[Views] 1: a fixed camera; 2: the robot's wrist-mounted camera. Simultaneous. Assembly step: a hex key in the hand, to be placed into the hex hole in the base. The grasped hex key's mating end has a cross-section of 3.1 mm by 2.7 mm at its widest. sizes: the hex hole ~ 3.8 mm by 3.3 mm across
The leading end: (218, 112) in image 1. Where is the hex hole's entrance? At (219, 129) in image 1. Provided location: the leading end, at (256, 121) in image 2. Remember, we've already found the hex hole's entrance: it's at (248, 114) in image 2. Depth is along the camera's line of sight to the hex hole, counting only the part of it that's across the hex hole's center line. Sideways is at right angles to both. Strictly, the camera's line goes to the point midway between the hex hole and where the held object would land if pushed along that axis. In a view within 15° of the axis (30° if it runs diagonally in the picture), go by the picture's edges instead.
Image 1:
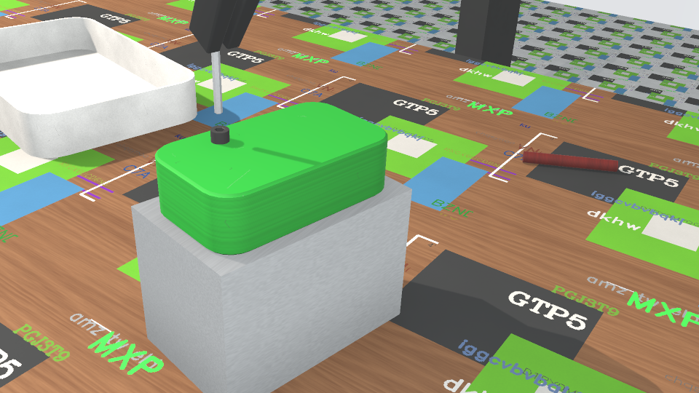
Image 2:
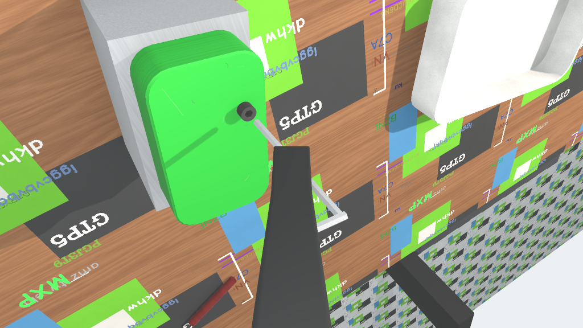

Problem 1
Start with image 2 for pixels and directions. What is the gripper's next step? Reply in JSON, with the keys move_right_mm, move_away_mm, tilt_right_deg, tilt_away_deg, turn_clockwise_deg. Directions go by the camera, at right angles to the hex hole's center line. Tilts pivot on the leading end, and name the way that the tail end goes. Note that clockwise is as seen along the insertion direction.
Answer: {"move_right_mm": -0.2, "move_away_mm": -0.1, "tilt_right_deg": 0, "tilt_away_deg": 0, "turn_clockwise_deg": 0}
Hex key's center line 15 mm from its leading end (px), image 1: (216, 75)
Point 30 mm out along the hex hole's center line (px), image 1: (215, 53)
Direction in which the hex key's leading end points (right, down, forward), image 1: [-0.04, 0.87, 0.49]
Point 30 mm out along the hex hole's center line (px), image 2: (282, 152)
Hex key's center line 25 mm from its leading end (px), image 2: (285, 154)
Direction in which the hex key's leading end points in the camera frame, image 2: [-0.50, -0.56, 0.66]
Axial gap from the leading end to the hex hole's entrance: 0.007 m
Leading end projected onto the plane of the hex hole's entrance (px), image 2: (249, 114)
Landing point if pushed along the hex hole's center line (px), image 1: (219, 129)
